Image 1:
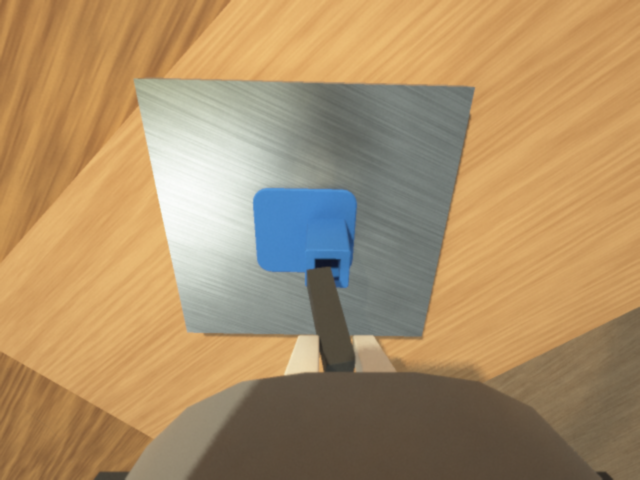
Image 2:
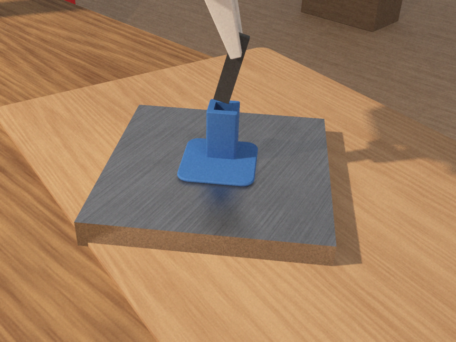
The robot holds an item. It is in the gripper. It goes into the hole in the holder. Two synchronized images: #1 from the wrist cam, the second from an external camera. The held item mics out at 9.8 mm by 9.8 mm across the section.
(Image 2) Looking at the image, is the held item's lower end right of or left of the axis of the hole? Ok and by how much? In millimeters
1.4 mm left
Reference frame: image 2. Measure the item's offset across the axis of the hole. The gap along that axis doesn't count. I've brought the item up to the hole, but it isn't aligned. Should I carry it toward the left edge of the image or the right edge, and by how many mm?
The right edge, 1.4 mm
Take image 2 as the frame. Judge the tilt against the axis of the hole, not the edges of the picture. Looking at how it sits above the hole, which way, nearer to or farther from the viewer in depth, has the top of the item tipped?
Away from the viewer
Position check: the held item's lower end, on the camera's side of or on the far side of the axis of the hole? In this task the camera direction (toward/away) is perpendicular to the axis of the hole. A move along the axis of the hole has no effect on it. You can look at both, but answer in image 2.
camera's side
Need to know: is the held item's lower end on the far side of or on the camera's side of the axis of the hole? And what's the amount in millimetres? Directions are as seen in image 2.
3.8 mm to the camera's side
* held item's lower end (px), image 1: (318,275)
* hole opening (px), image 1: (327,269)
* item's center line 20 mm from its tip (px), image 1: (327,316)
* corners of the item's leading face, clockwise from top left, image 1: (306,269), (330,266), (329,282), (306,284)
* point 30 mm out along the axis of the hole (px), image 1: (328,315)
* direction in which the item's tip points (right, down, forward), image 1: [-0.18, -0.67, 0.72]
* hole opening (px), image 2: (223,106)
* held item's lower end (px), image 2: (221,99)
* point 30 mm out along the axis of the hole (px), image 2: (224,60)
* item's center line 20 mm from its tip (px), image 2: (231,68)
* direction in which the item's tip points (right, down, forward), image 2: [-0.30, 0.87, 0.39]
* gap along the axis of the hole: 6.4 mm
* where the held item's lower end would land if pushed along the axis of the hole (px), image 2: (221,109)
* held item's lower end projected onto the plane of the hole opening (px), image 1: (318,267)
